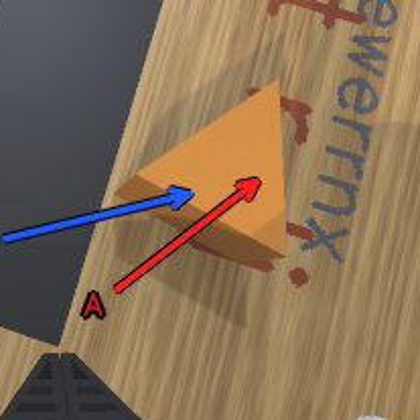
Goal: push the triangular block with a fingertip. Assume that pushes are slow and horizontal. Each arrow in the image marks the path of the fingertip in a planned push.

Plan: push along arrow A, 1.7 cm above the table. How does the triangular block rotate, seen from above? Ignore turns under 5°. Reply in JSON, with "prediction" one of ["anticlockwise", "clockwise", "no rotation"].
{"prediction": "anticlockwise"}
